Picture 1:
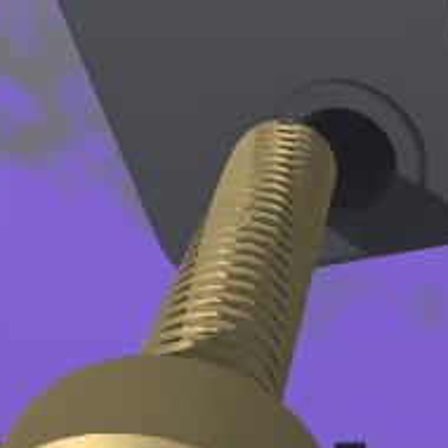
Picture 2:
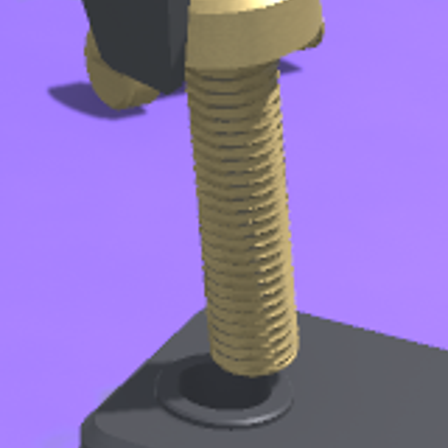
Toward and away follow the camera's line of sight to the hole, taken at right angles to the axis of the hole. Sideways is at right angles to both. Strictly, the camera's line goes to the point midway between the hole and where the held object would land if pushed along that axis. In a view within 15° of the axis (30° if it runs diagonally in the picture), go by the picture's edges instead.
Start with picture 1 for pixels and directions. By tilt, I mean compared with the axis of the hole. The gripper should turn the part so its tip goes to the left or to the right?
So the tip goes to the right.
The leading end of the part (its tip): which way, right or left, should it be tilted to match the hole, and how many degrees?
Right, 8.3°
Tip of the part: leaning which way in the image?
Left
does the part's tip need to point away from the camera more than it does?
no
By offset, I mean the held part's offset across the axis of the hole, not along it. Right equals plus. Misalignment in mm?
-4.8 mm
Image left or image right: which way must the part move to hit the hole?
Image right
